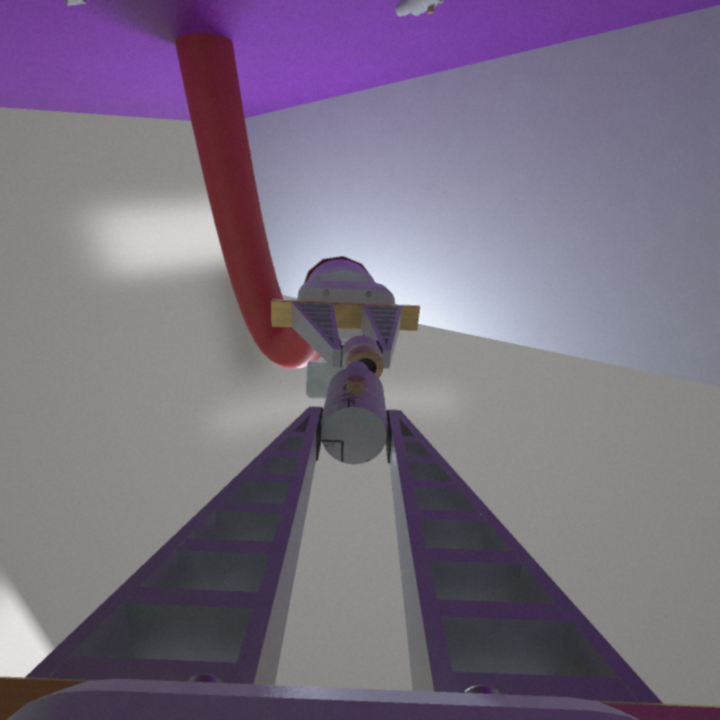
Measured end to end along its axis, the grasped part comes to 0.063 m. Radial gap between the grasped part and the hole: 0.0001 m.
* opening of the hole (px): (365, 368)
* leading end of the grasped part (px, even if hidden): (356, 371)
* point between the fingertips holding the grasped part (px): (354, 420)
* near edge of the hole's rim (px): (362, 358)
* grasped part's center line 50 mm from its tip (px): (354, 419)
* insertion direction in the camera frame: [-0.11, -0.36, 0.93]
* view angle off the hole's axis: 23 degrees
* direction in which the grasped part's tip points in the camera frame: [0.01, -0.33, 0.94]
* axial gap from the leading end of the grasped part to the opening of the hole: 11 mm
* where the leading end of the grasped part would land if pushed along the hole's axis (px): (354, 364)
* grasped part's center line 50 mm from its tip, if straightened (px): (370, 421)
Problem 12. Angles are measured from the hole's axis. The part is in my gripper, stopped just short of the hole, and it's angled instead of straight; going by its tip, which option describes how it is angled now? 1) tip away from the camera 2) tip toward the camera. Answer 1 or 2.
1
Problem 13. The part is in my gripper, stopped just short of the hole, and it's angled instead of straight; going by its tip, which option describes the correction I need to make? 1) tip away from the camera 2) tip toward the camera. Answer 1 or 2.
2
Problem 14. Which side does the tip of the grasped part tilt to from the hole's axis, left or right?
right
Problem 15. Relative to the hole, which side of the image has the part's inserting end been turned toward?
Right
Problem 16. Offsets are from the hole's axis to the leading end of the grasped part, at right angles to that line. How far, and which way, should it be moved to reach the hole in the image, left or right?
5 mm right
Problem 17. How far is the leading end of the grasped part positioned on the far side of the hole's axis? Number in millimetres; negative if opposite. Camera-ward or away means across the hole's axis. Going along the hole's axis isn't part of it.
-4
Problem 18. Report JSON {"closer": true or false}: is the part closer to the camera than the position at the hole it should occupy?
{"closer": true}
